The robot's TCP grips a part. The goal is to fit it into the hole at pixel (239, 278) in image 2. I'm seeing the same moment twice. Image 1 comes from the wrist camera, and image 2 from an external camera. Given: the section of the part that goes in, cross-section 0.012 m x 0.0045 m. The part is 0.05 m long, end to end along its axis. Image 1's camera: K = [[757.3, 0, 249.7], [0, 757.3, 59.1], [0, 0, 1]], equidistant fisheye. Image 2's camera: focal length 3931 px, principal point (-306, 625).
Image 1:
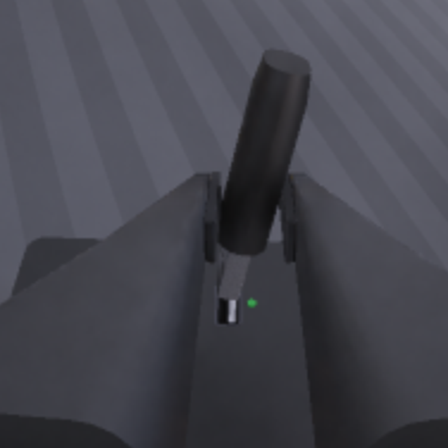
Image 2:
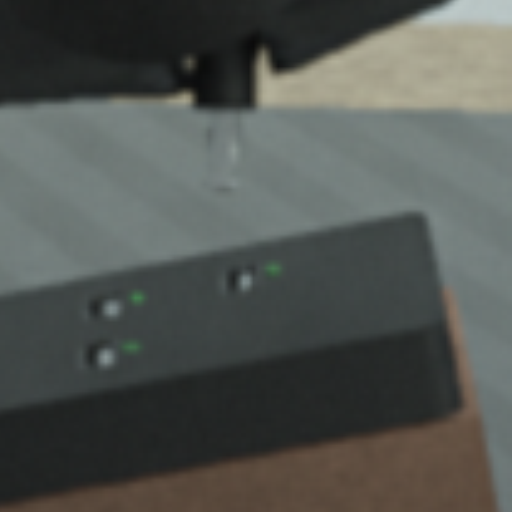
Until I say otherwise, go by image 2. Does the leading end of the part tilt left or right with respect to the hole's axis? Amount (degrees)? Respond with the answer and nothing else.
Left, 14°
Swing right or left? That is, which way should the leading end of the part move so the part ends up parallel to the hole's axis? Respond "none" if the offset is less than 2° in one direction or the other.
Right
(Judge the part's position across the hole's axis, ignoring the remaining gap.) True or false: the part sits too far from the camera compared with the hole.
False
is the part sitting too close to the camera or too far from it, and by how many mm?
too close to the camera, 9.5 mm
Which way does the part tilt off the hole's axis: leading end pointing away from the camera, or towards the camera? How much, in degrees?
Towards, 12°
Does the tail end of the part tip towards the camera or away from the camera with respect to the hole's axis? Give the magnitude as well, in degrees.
Away, 12°
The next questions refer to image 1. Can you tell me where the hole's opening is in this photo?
(228, 303)
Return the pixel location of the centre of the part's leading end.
(227, 283)
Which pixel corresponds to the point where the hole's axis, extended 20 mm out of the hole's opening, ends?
(226, 242)
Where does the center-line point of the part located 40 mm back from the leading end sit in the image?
(274, 111)
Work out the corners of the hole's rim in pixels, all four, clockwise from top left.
(218, 284), (239, 284), (239, 324), (216, 324)
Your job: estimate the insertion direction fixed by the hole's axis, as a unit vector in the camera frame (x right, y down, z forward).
[0.00, 0.87, 0.50]
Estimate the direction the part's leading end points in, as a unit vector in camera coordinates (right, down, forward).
[-0.23, 0.93, 0.29]
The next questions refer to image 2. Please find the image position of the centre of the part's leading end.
(220, 188)
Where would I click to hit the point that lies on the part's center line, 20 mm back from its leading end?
(226, 58)
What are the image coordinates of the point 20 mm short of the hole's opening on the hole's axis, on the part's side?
(215, 157)
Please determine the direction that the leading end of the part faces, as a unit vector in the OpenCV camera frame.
[-0.03, 0.99, 0.13]
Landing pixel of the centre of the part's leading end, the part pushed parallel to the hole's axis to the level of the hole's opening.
(241, 293)
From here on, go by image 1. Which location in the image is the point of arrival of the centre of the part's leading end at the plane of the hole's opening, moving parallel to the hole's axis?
(228, 334)
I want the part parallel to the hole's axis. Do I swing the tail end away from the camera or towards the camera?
Towards
